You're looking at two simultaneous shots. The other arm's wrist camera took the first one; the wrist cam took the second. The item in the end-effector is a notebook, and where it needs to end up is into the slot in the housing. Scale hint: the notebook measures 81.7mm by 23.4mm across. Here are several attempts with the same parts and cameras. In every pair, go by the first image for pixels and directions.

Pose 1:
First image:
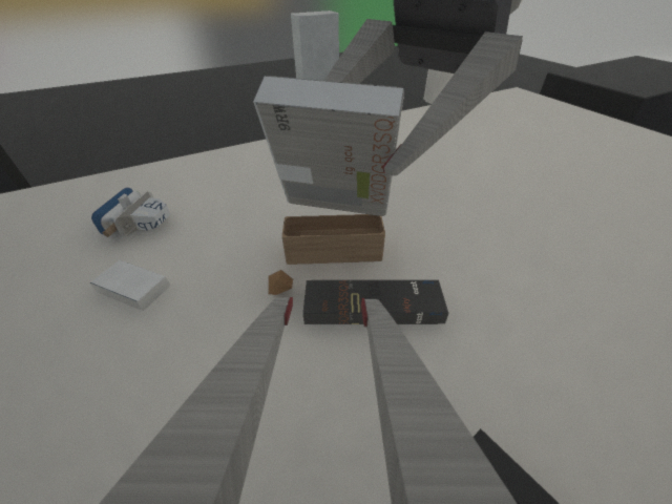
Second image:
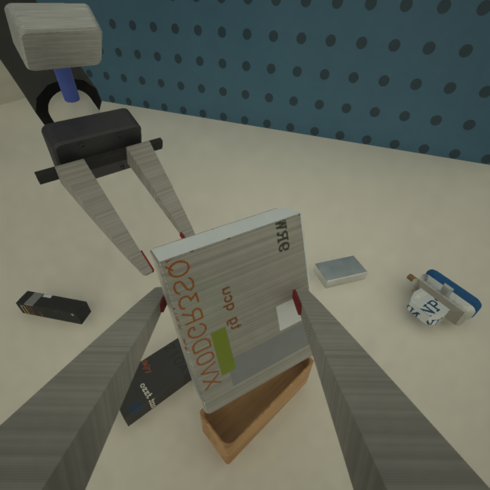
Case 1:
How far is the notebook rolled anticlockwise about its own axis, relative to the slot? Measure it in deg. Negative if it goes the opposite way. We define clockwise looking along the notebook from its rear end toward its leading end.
-14
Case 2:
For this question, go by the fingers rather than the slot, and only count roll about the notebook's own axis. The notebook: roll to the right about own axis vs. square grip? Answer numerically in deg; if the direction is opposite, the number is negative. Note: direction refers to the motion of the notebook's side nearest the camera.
27
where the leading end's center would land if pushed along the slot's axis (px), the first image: [338, 224]
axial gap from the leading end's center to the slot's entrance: 27.7 mm

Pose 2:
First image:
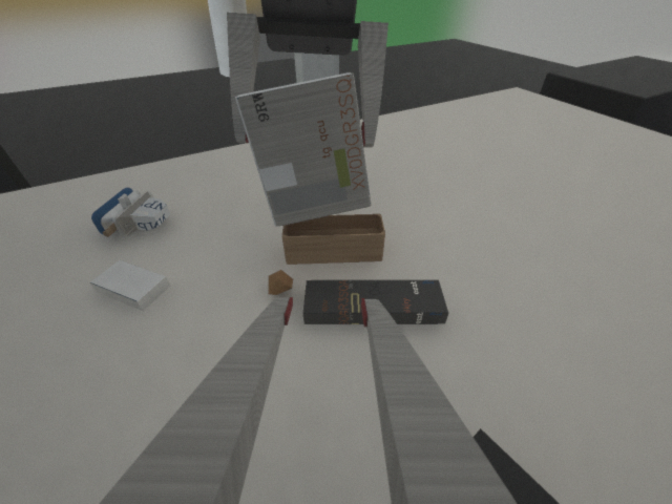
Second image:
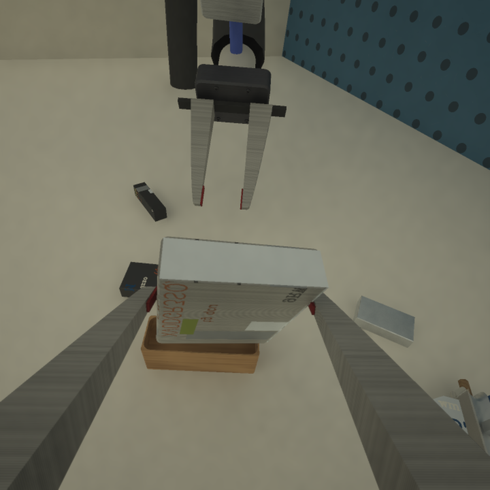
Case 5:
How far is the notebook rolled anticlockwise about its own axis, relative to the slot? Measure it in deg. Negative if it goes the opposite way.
6
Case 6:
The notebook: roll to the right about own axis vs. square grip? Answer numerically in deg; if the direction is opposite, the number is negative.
4
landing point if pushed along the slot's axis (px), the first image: [323, 224]
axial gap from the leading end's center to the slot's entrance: 14.3 mm
